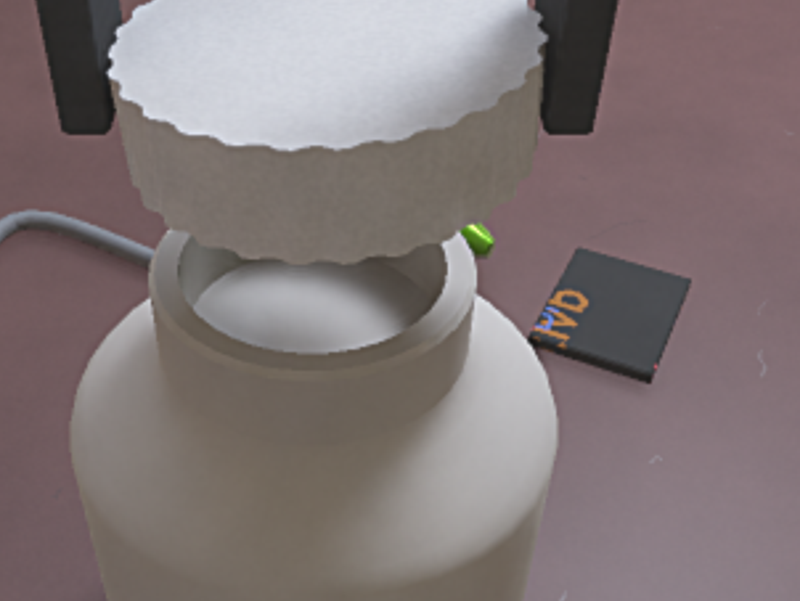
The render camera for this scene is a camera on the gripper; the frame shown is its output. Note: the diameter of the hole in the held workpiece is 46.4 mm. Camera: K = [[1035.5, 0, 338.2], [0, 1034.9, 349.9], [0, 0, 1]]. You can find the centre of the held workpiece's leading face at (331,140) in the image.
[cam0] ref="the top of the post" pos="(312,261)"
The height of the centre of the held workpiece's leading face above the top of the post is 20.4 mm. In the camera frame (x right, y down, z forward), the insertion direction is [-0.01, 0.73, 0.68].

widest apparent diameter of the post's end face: 316 px
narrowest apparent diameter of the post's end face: 195 px
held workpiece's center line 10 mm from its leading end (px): (327,66)
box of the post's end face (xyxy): [154, 175, 470, 370]
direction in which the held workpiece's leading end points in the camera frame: [0.05, 0.74, 0.68]
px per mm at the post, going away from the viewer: 4.4
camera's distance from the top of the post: 14.4 cm
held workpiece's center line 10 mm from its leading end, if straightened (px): (332,66)
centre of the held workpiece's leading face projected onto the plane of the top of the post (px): (331,270)
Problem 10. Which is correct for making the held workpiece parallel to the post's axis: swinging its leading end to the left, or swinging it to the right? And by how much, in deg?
3° left
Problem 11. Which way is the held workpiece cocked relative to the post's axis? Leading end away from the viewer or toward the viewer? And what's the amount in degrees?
0°
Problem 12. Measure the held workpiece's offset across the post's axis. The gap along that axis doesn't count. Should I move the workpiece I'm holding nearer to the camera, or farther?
I should move it farther.
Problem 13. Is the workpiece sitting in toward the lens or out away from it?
in
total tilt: 3°
